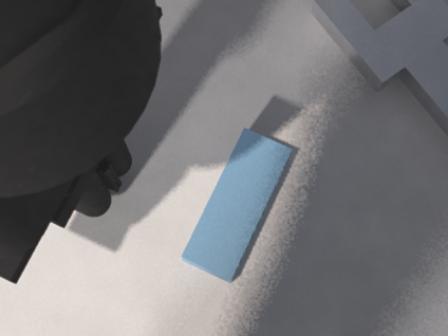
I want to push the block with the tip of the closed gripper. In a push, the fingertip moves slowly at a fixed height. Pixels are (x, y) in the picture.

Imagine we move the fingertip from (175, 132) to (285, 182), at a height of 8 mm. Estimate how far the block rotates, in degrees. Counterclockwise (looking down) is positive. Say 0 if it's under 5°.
-55
